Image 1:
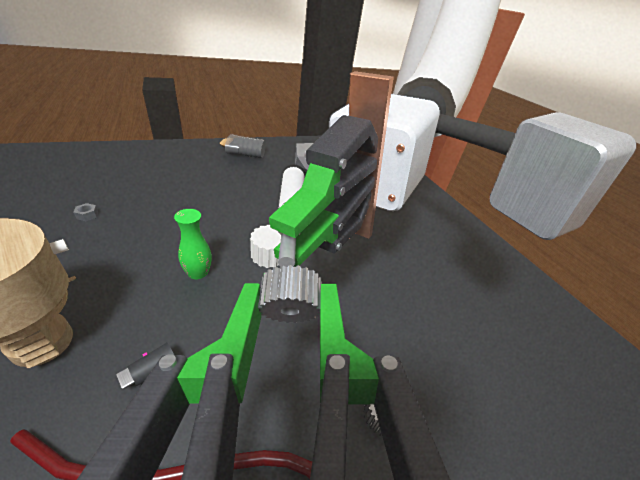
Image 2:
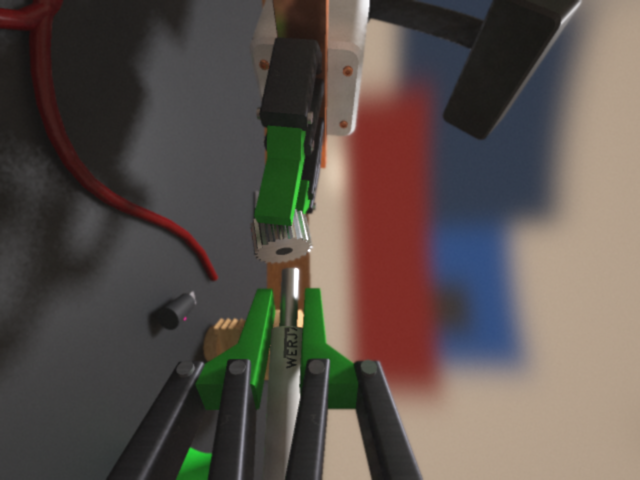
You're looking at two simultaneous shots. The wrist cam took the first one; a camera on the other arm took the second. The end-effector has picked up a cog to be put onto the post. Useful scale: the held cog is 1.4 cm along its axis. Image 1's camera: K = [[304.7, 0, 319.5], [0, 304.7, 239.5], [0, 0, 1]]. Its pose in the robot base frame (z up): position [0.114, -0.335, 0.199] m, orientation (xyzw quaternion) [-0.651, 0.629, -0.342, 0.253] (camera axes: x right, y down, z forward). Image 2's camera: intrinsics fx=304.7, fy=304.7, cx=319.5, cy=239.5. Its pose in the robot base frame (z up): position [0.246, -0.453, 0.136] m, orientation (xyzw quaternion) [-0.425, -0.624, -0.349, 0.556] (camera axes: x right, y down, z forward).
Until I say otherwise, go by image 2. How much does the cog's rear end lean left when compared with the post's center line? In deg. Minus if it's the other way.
11.9
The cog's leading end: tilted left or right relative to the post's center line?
right
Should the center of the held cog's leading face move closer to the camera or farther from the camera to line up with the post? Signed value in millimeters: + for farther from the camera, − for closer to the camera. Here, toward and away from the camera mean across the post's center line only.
2
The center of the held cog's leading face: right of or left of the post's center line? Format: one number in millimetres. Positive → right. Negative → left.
-3
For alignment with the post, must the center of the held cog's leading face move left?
no
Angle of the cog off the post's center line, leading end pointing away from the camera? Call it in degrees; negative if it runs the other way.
-3.2
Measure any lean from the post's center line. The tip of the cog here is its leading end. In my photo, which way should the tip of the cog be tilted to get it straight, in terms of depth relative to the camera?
Away from the camera
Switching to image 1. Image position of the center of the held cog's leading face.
(291, 280)
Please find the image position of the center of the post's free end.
(286, 262)
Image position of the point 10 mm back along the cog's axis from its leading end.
(290, 302)
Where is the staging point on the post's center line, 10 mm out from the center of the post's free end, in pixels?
(284, 280)
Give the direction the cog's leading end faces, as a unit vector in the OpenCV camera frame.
[0.01, -0.81, 0.59]
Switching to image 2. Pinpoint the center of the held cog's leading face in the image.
(284, 251)
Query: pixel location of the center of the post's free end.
(290, 270)
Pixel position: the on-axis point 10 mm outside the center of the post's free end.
(291, 248)
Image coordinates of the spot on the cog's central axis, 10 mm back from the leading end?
(280, 230)
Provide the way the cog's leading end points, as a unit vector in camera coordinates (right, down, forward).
[0.21, 0.88, -0.42]
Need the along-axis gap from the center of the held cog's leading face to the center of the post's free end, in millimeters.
8
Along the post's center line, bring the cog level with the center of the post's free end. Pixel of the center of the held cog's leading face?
(283, 268)
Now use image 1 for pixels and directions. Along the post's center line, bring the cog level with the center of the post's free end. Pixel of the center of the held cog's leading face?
(292, 267)
